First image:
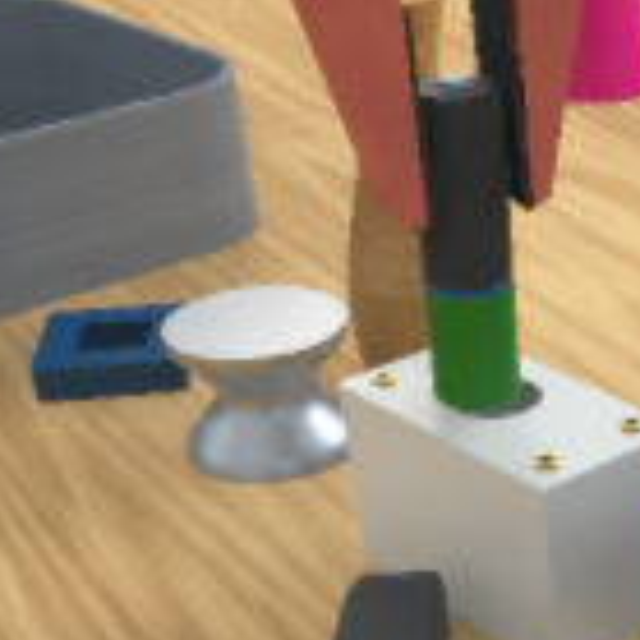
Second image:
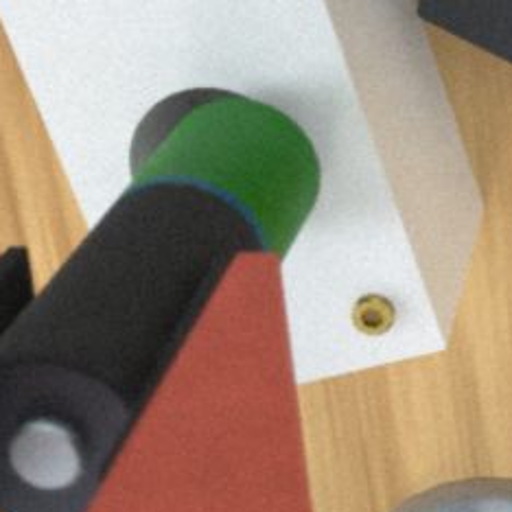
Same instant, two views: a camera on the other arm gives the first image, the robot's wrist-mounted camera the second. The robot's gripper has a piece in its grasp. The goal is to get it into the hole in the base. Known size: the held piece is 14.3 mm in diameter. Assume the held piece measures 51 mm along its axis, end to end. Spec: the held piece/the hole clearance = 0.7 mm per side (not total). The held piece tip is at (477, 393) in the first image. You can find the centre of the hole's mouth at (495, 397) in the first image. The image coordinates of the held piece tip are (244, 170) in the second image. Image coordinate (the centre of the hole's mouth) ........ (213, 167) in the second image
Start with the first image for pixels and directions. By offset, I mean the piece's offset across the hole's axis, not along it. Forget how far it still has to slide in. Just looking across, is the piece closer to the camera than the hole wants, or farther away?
closer
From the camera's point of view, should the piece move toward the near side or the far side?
Toward the far side.
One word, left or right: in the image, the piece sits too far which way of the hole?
left
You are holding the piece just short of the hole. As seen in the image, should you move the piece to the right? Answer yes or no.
Yes
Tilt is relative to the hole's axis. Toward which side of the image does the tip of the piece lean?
Left
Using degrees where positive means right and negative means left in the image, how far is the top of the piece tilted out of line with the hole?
1.6°
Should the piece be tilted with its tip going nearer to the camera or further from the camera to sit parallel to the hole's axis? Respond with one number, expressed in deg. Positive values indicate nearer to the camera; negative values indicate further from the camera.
-0.6
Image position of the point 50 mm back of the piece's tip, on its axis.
(454, 86)
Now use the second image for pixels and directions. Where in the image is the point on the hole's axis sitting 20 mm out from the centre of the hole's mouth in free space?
(155, 256)
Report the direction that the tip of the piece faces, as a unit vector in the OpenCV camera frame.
[0.04, -0.38, 0.92]
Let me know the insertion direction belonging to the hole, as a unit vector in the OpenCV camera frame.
[0.01, -0.38, 0.92]
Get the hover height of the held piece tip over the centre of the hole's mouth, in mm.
1.7 mm
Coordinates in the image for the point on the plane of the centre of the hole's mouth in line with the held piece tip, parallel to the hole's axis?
(248, 163)
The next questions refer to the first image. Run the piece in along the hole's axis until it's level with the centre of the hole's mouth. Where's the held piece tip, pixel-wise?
(478, 402)
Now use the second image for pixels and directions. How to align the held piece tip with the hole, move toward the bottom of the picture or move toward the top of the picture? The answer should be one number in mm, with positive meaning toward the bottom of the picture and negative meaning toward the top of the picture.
0.4
